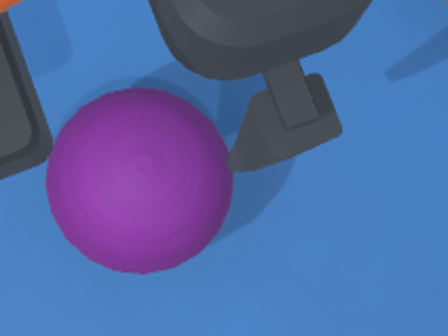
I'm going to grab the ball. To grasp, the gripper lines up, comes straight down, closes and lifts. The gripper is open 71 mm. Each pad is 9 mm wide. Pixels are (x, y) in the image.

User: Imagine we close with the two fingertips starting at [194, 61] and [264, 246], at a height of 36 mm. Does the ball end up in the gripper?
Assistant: No
